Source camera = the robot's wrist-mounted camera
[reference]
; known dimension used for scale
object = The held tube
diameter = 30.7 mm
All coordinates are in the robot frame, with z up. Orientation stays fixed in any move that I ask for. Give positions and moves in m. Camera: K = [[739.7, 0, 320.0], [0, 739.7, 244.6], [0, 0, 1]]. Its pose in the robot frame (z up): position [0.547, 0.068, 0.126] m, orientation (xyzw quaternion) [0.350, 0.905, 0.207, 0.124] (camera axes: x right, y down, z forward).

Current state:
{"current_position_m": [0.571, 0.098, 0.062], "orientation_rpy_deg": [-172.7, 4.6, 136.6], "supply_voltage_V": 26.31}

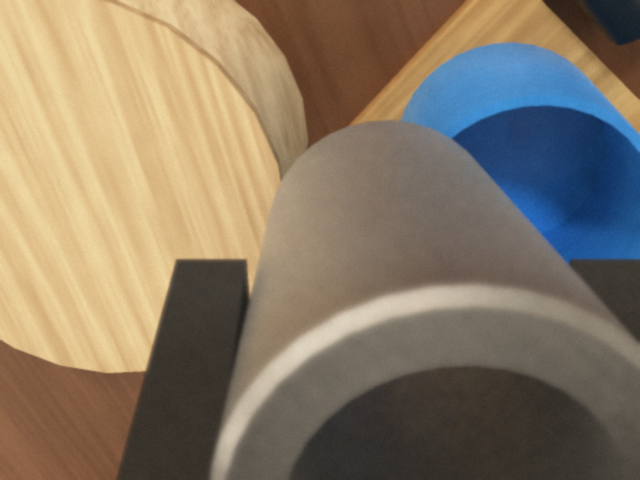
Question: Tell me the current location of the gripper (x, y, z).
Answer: [0.571, 0.098, 0.062]
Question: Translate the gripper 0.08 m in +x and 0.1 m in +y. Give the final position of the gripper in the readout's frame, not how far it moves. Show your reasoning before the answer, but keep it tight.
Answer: Now at [0.571, 0.098, 0.062]
Move by [0.080, 0.100, 0.000]
x: 0.571 + 0.080 = 0.651
y: 0.098 + 0.100 = 0.198
z: 0.062 + 0.000 = 0.062
So: [0.651, 0.198, 0.062]
